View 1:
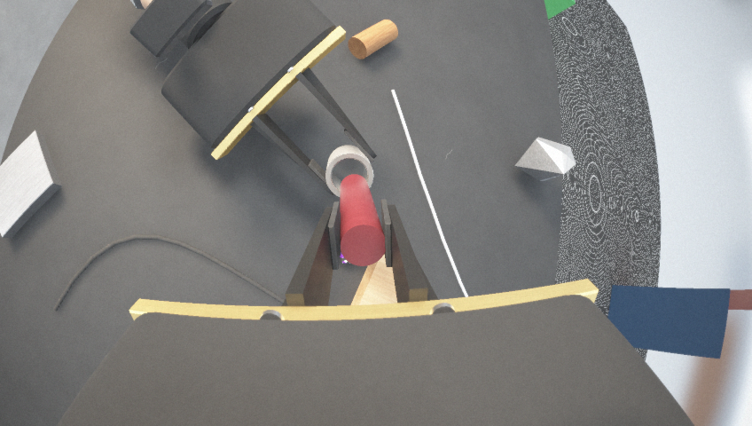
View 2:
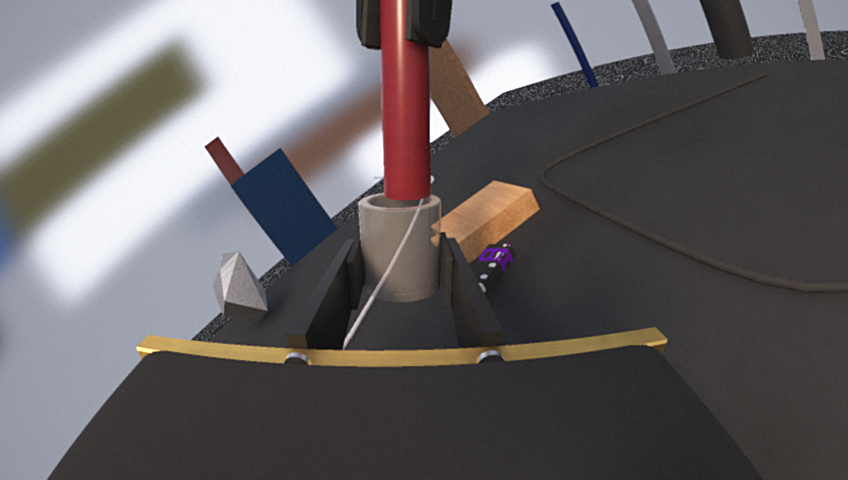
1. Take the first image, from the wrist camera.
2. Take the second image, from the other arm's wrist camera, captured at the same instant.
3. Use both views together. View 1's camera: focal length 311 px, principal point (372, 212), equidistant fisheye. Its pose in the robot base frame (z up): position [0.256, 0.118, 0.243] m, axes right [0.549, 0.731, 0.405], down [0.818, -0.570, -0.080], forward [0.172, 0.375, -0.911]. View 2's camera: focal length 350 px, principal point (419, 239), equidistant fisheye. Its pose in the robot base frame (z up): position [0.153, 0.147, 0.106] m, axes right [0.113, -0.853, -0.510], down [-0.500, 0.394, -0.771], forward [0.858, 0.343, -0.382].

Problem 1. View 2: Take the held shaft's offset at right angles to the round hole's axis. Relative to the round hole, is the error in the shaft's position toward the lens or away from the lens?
Away from the lens
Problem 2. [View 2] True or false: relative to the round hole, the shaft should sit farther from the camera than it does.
False
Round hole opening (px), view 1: (349, 176)
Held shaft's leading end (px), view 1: (354, 188)
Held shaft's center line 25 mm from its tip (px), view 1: (356, 201)
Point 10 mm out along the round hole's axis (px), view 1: (350, 180)
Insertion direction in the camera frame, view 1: [-0.10, -0.35, 0.93]
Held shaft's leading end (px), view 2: (407, 195)
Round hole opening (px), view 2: (399, 199)
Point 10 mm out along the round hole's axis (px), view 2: (398, 171)
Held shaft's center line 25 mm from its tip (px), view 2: (406, 125)
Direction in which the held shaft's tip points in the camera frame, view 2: [0.01, 0.94, 0.34]
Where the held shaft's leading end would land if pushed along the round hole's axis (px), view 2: (407, 195)
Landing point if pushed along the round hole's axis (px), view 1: (354, 188)
